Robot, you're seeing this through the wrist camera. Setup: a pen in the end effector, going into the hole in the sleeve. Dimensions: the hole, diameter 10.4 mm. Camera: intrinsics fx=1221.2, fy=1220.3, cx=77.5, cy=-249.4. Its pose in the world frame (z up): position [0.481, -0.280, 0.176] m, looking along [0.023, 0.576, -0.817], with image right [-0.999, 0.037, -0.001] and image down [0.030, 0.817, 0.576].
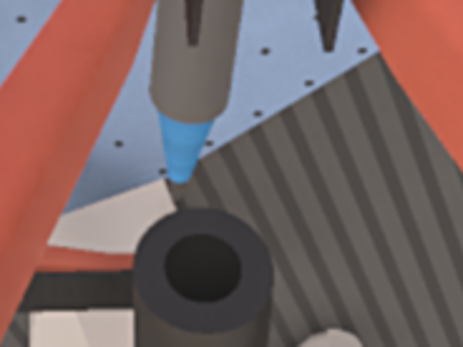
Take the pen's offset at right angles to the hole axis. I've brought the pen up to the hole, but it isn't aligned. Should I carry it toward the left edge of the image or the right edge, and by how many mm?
The right edge, 4 mm
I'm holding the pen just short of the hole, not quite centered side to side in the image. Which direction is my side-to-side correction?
Rightward.
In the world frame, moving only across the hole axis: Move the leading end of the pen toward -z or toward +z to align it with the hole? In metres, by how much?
0.003 m +z
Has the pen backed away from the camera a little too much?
Yes
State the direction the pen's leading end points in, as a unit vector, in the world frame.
[0.07, 1.00, 0.04]
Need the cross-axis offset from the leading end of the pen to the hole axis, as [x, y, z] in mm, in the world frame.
[-3.5, -0.1, 2.5]
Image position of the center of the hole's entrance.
(202, 267)
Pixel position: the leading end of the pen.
(175, 197)
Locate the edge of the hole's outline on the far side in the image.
(203, 233)
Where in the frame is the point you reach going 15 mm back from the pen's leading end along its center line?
(185, 120)
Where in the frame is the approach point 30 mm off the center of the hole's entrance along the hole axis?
(207, 116)
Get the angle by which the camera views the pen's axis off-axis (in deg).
38
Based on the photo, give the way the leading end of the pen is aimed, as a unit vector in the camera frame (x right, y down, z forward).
[-0.04, 0.84, 0.54]
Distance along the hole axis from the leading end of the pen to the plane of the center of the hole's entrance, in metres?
0.011 m
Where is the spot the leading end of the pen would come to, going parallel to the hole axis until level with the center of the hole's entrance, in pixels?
(175, 251)
